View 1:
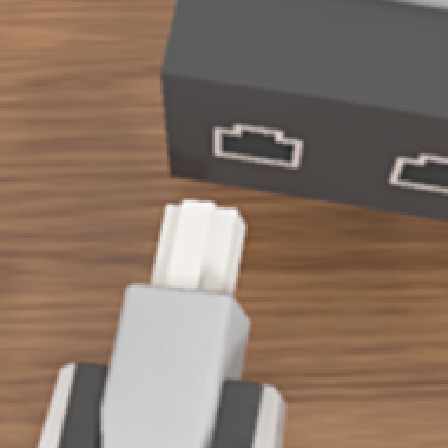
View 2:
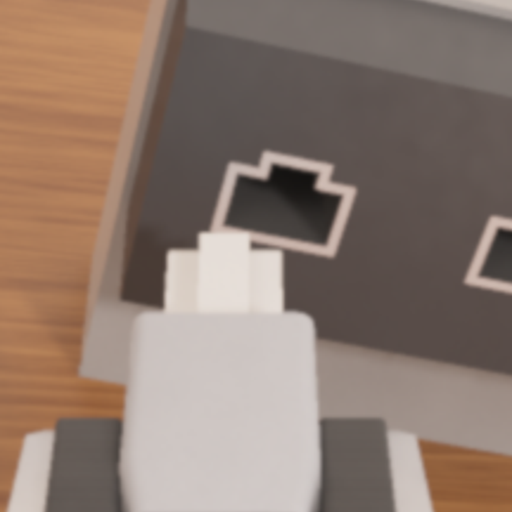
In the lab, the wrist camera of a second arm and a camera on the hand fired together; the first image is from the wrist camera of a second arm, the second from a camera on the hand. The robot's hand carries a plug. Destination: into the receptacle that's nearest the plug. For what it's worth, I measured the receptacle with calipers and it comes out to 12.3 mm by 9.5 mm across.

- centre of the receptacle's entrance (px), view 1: x=257, y=148
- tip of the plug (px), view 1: x=206, y=214
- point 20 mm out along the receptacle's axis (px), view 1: x=237, y=259
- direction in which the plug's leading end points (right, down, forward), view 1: [0.18, -0.93, 0.31]
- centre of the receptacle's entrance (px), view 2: x=282, y=210
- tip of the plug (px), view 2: x=224, y=274
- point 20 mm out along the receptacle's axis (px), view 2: x=288, y=315
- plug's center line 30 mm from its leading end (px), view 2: x=221, y=471
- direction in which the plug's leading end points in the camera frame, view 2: [0.01, -0.64, 0.76]
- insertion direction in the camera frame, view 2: [0.00, -0.62, 0.79]
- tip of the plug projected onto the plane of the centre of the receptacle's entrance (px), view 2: x=225, y=210
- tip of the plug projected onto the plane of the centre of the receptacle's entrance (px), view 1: x=219, y=146
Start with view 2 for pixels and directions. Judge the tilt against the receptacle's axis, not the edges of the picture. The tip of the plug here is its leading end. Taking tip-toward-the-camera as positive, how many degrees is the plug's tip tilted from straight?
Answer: 2 degrees
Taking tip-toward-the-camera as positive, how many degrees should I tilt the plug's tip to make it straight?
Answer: -2 degrees
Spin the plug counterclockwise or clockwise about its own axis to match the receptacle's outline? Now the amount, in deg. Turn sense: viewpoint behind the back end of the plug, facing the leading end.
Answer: clockwise, 14 degrees
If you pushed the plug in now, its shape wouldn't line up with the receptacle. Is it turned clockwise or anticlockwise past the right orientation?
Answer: It's turned anticlockwise past it.
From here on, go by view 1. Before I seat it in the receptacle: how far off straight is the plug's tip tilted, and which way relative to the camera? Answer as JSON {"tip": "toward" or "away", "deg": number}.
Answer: {"tip": "toward", "deg": 2}
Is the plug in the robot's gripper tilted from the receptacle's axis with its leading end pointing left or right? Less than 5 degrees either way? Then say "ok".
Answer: ok
